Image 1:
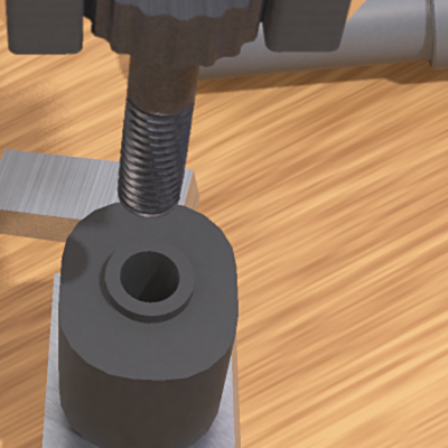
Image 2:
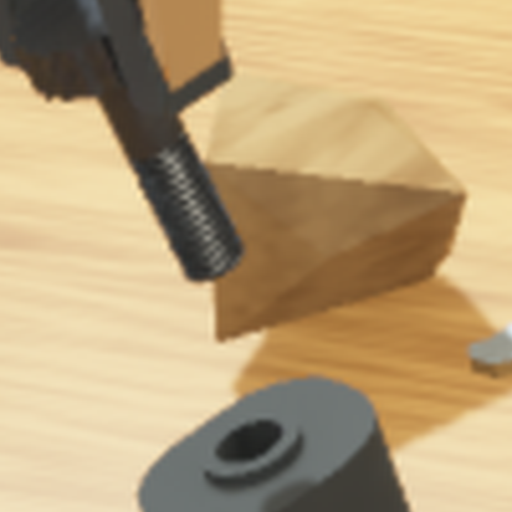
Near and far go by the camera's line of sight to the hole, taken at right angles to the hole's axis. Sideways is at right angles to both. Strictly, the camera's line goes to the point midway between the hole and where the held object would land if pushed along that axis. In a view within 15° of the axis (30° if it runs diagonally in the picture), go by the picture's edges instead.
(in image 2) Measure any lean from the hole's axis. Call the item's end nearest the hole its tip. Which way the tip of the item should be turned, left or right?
It should be turned to the left.
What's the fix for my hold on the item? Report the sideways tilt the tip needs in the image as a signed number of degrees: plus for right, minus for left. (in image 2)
-4.7°
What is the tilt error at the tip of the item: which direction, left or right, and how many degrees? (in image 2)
Right, 4.7°
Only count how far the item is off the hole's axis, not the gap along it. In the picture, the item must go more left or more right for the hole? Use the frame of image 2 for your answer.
More left
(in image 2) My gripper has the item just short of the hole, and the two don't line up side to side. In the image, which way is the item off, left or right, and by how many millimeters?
Right, 4 mm
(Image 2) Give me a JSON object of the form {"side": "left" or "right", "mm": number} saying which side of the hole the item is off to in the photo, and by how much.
{"side": "right", "mm": 4}
